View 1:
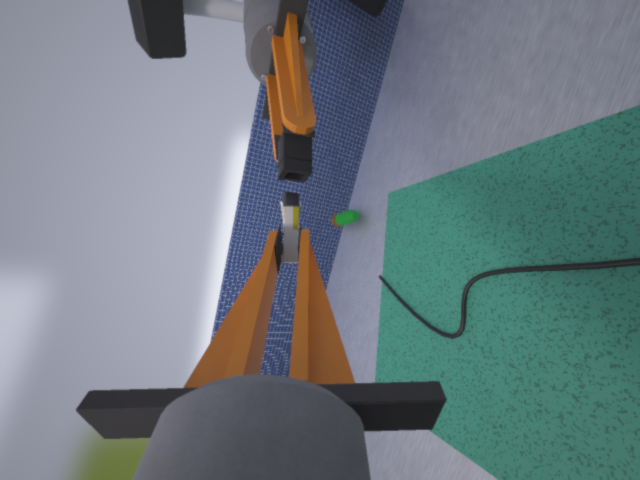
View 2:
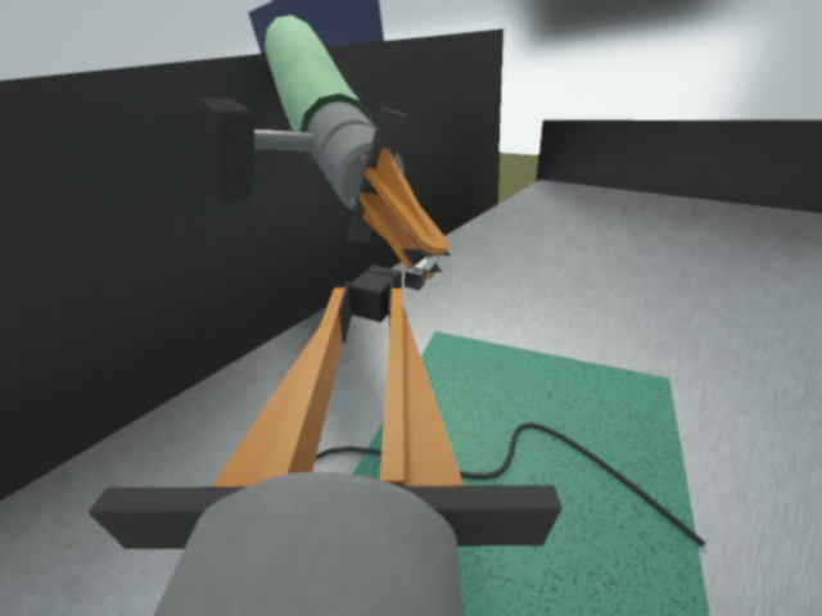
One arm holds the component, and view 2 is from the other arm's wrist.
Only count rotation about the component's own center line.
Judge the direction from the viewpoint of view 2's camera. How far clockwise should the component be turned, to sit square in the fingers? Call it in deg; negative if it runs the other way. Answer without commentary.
+15

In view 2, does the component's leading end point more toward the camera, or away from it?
toward
